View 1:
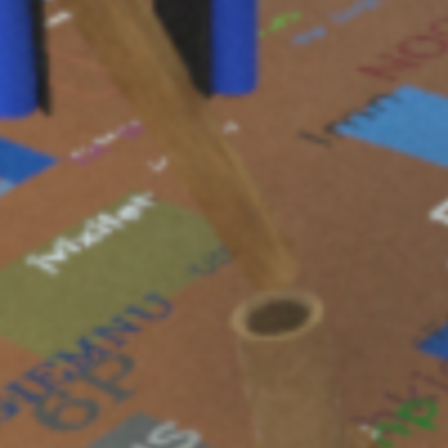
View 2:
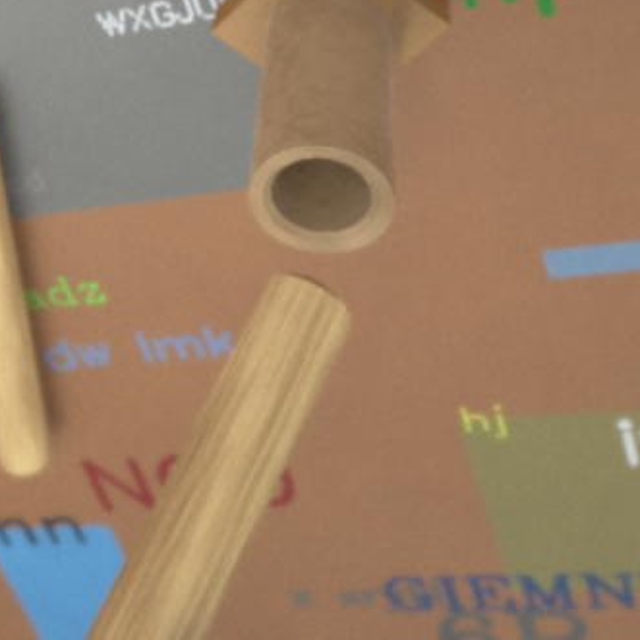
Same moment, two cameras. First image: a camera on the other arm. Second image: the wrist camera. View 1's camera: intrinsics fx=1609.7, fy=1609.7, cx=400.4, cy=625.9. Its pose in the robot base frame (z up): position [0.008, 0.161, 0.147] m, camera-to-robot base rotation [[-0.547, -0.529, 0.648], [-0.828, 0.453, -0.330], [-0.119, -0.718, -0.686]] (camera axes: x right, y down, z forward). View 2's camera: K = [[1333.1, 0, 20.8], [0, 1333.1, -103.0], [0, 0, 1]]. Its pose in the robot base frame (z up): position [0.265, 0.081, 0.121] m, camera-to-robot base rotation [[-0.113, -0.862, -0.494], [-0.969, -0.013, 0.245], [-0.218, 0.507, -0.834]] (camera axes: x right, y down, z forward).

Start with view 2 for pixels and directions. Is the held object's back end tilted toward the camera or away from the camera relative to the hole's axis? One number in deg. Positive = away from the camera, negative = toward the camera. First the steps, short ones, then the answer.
If it were straight, the held object would be seen about 47° from end-on
It's seen about 66° from end-on
Its back end leans 66 - 47 = 19° away from the camera, so its leading end points toward the camera
=> 19

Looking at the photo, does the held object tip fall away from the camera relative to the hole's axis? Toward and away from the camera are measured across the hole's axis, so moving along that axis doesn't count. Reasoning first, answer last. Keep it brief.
View 2: leading end at (314, 294), hole at (320, 200)
View 1: leading end at (275, 270), hole at (276, 314)
Let g be the gap along the axis, d the offset away from view 2's camera, and s the offset to the right in view 2
s ≈ -0.2 mm
In view 2 it looks 7.7 mm out along the axis: 0.68 g + 0.73 d = 7.7
In view 1 it looks 5.6 mm out along the axis: 0.85 g - 0.49 d + 0.2 s = 5.6
Solving: g = 8.3 mm, d = 2.8 mm
=> Yes

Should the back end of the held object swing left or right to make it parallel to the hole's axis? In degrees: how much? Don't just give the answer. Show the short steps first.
Leading end at (314, 294)
20 mm back along its center line: (207, 511)
If it were straight, that would be at (304, 504)
The difference has a component of 99.7 px left
At about 13.81 px/mm, that's 99.7 / 13.81 = 7.2 mm
Its back end leans asin(7.2 / 20) = 21° that way, so its leading end points right
=> Right, 21°
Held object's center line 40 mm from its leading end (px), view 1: (151, 76)
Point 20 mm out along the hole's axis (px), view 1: (249, 180)
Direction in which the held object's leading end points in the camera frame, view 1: [0.26, 0.32, 0.91]
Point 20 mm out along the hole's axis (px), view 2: (312, 385)
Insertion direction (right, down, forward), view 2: [0.22, -0.51, 0.83]
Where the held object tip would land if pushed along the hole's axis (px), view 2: (317, 224)
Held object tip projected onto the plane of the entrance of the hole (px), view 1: (285, 324)
